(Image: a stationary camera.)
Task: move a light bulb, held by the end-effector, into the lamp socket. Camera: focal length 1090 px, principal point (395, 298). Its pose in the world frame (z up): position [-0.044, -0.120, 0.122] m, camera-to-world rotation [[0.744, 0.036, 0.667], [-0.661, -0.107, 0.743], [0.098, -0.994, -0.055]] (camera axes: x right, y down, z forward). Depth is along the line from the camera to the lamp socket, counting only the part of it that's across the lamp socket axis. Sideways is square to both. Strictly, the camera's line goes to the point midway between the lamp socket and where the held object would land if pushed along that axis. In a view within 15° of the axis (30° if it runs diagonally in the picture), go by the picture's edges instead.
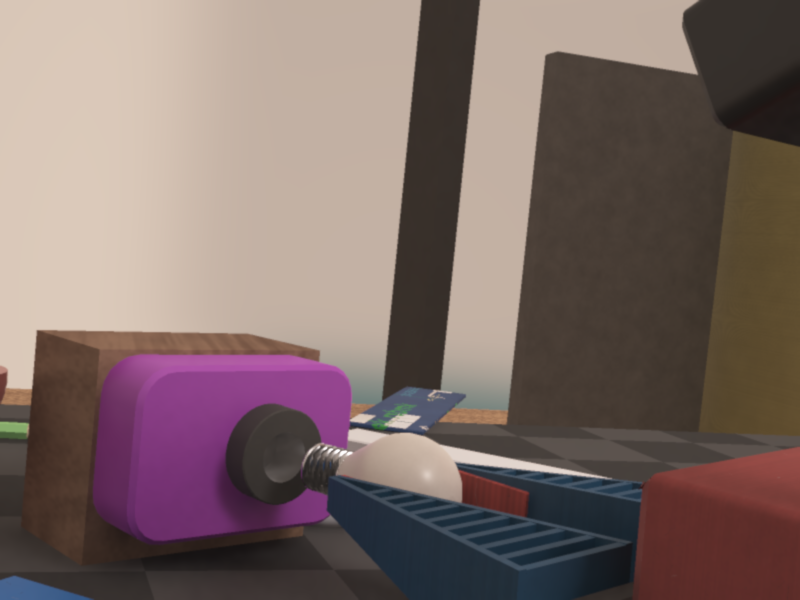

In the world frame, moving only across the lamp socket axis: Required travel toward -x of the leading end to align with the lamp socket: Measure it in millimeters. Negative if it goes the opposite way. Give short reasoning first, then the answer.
Move toward the bottom of the picture ≈ 0.7 mm, along [-0.33, 0.00, -0.94]
Move away from the viewer ≈ -4.7 mm, along [0.94, 0.00, -0.33]
x: 0.7 × -0.33 + -4.7 × 0.94 = -4.6 mm
Final answer: 4.6
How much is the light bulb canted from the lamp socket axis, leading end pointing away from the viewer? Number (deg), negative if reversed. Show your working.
Leading end at (316, 466)
10 mm back along its center line: (342, 473)
If it were straight, that would be at (338, 474)
The difference has a component of 4.3 px away from the viewer
At about 2.68 px/mm, that's 4.3 / 2.68 = 1.6 mm
Its back end leans asin(1.6 / 10) = 9° that way, so its leading end points toward the viewer
Final answer: -9
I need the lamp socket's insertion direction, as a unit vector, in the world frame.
[0.00, 1.00, 0.00]
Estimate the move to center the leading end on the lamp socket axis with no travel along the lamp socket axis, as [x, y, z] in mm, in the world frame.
[-4.6, 0.0, 0.9]
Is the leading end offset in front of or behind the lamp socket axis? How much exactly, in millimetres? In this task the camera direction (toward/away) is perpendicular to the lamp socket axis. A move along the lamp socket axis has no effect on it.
4.7 mm behind
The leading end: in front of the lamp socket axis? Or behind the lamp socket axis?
behind
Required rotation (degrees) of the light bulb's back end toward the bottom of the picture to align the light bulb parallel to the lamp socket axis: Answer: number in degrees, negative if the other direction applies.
3
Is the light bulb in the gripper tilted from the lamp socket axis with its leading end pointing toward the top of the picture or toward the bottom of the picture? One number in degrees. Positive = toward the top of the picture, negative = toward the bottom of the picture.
-3
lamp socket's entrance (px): (284, 457)
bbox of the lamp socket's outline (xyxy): [263, 432, 304, 482]
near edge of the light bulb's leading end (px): (301, 460)
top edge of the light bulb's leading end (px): (323, 443)
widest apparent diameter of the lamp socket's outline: 52 px
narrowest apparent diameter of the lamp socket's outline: 40 px
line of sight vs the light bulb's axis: 49 degrees
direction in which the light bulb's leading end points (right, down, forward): [-0.78, -0.11, 0.62]
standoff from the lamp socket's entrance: 9.4 mm
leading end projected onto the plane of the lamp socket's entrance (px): (296, 459)
